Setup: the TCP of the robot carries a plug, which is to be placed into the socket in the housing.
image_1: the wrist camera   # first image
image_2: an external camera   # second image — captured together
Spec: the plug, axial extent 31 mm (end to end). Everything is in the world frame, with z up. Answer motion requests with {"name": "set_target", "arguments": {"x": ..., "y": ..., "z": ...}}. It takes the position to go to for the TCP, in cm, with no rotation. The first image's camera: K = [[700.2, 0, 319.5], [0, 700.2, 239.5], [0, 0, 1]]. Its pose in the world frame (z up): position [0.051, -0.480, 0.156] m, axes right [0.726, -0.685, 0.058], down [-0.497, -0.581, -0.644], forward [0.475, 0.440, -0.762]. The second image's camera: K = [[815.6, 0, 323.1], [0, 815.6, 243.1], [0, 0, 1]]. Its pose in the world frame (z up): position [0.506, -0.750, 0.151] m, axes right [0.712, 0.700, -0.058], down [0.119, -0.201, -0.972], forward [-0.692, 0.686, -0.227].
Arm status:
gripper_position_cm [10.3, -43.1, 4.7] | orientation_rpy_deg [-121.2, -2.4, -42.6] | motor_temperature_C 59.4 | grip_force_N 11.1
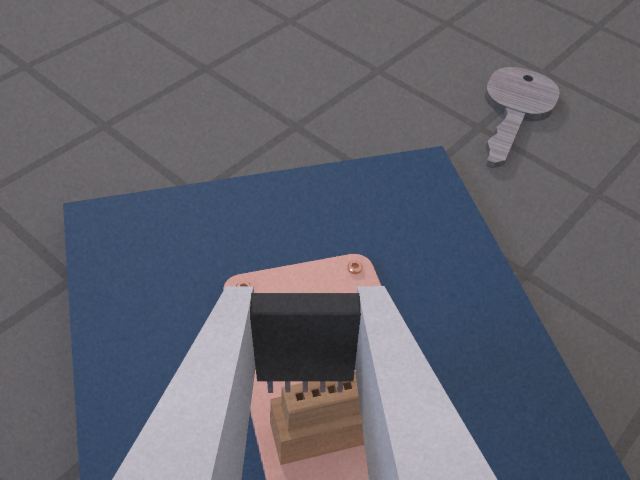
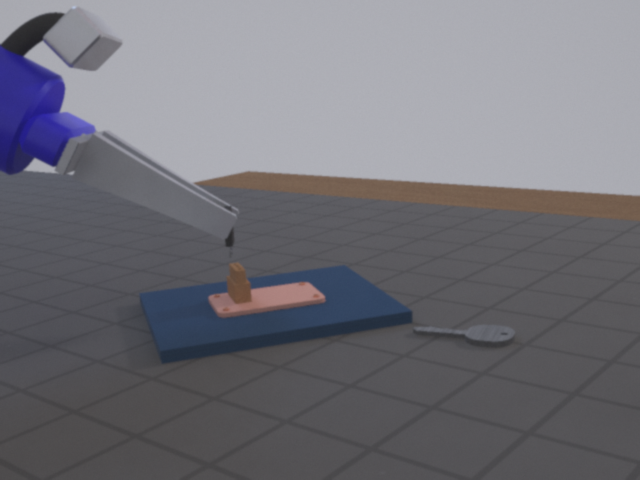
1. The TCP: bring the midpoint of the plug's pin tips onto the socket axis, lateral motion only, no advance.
{"name": "set_target", "arguments": {"x": 11.0, "y": -43.2, "z": 4.7}}
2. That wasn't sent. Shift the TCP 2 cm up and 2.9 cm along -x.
{"name": "set_target", "arguments": {"x": 7.4, "y": -43.1, "z": 6.7}}
